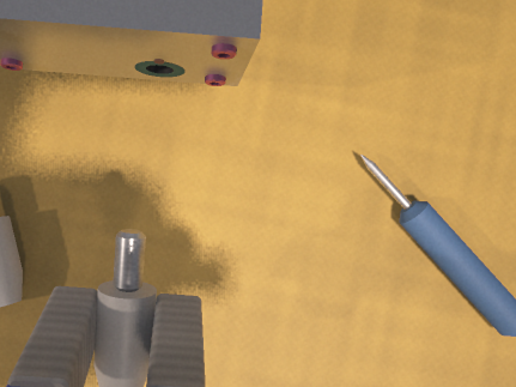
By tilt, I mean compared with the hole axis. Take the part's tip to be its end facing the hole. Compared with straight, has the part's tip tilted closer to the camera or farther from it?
Closer to the camera.
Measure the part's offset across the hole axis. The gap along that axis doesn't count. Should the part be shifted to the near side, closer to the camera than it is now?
No
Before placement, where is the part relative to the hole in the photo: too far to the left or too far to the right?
It's too far to the left.
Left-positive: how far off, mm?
3.1 mm
